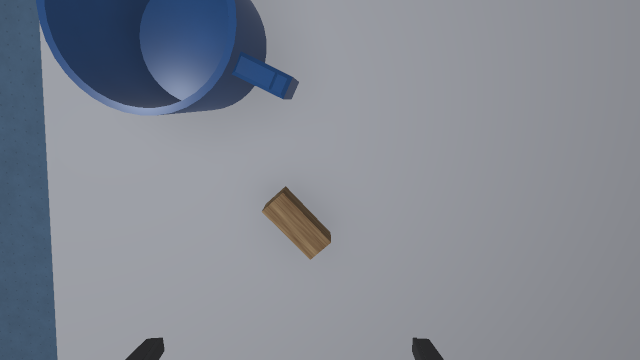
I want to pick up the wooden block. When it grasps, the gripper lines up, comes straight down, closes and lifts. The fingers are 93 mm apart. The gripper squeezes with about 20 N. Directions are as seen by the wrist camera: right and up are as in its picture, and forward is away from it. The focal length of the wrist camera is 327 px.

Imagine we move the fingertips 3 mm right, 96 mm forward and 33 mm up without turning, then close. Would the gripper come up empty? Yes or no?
Yes

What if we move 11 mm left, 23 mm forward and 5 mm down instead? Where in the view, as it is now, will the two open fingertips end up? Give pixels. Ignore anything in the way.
(165, 330) and (373, 330)

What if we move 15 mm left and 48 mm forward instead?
(179, 297) and (358, 297)
